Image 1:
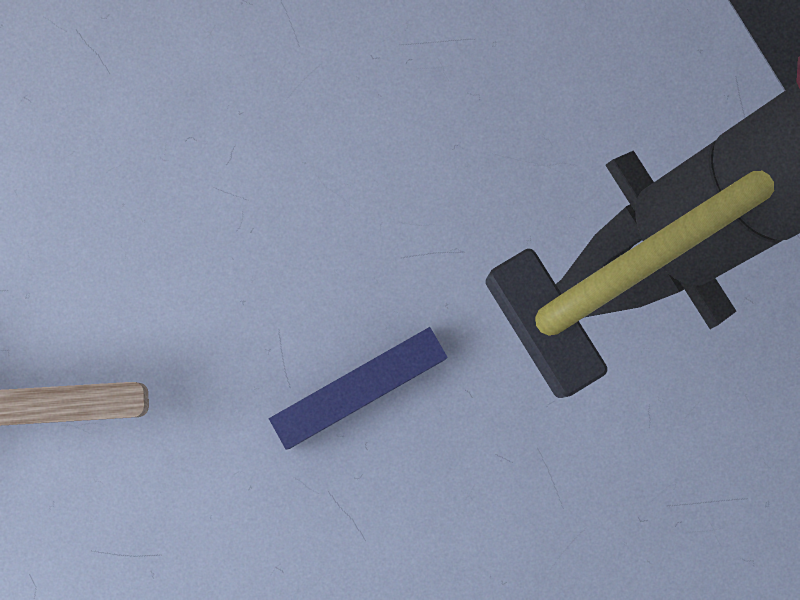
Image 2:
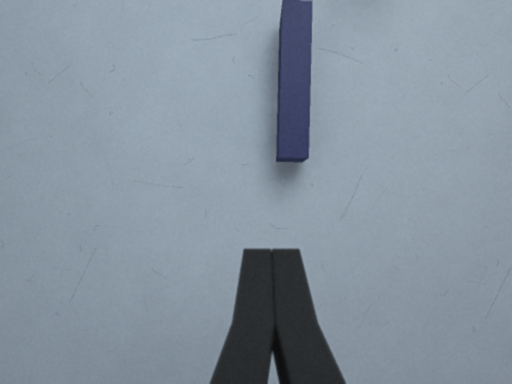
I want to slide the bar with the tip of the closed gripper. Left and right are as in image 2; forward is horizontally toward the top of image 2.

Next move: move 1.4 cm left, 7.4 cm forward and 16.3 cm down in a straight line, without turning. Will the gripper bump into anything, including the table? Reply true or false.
true
